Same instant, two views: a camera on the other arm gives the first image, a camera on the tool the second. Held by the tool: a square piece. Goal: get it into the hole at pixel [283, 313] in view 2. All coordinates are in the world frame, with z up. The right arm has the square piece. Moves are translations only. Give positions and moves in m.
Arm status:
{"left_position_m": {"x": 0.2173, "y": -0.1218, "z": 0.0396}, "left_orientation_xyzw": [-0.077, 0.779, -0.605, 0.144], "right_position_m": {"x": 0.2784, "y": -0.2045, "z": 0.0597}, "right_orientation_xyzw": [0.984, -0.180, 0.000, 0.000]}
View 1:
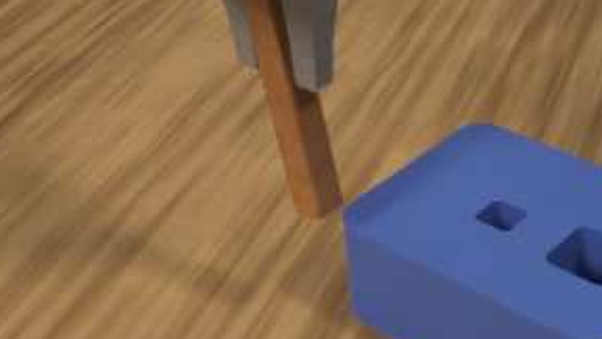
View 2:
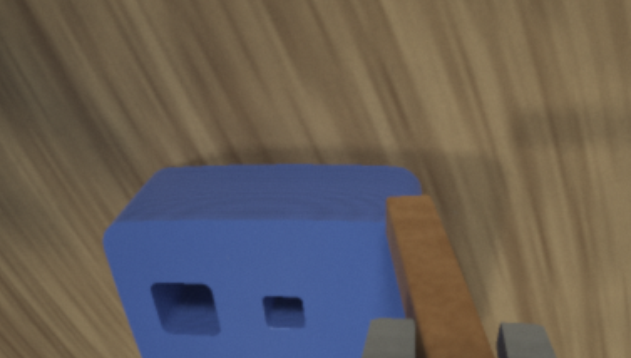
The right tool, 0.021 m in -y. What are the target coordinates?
{"x": 0.2784, "y": -0.2255, "z": 0.0597}

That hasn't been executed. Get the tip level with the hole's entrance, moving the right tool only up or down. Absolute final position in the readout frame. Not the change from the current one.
{"x": 0.2784, "y": -0.2045, "z": 0.0519}
